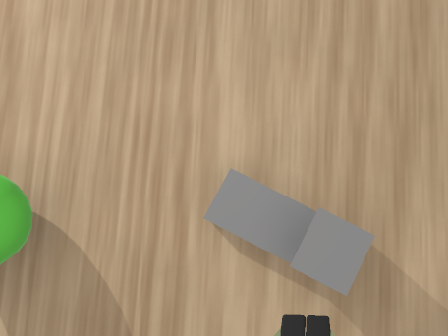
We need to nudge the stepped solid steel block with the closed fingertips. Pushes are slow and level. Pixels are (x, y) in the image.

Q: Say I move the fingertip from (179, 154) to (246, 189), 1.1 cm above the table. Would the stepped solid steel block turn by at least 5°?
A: No.
